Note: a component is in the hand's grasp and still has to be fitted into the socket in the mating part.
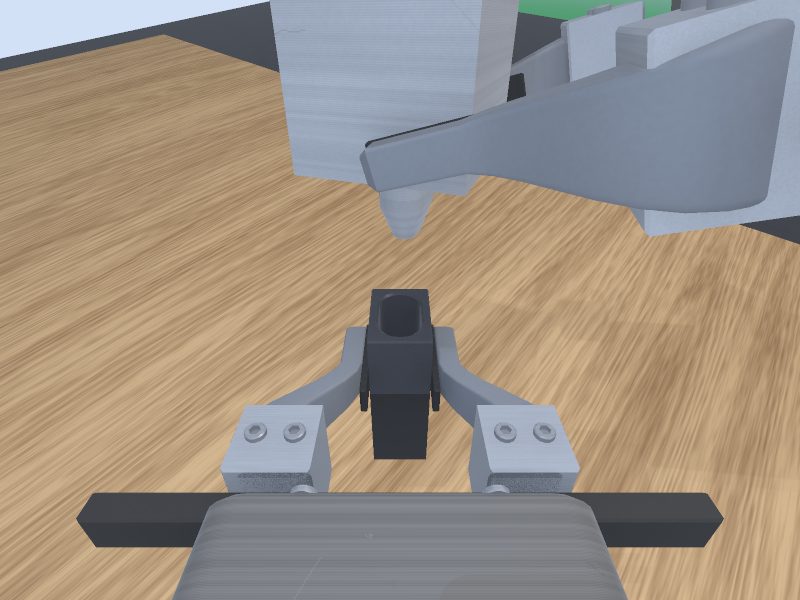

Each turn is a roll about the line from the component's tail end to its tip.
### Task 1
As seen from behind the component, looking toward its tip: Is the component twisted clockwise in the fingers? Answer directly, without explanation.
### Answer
yes

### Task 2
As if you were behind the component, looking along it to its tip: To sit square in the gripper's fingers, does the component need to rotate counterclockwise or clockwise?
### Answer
counterclockwise

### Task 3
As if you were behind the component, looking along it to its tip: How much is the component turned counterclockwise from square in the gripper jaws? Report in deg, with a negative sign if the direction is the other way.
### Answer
-8
